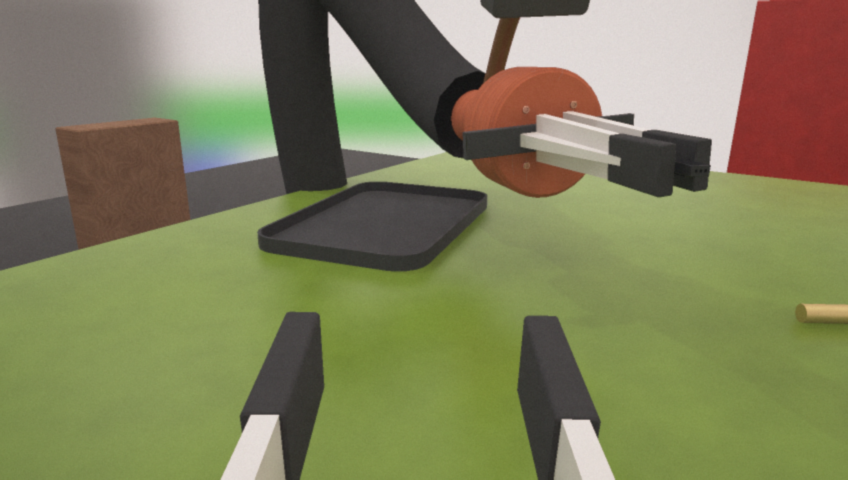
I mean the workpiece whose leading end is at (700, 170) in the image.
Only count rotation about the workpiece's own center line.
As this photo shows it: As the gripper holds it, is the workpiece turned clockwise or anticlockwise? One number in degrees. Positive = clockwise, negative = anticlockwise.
5
